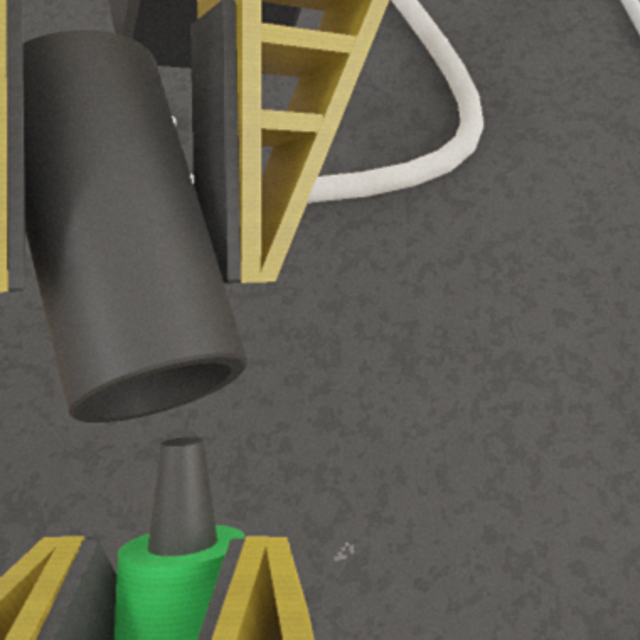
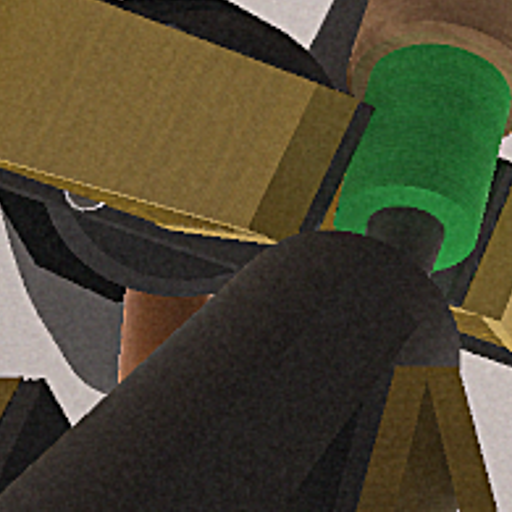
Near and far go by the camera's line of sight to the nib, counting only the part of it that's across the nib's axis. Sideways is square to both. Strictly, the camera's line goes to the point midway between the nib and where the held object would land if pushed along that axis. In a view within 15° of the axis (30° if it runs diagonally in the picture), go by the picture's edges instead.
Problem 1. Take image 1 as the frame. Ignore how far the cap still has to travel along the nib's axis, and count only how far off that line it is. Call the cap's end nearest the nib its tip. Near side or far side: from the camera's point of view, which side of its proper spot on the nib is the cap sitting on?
Far side

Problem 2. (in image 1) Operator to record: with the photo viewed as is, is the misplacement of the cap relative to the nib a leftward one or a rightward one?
Leftward

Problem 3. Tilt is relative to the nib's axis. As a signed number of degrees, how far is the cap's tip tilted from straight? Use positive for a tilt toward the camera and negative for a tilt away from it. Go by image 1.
+25.1°

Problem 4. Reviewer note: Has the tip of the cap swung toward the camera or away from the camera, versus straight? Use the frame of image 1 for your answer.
The tip has swung 25.1° toward the camera.

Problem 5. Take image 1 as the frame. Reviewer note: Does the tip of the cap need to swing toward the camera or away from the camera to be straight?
The tip needs to swing 25.1° away from the camera.

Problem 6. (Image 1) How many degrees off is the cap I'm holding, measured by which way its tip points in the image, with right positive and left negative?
13.4°

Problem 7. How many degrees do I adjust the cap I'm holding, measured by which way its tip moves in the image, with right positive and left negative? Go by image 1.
-13.4°

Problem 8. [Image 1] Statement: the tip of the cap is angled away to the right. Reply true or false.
true
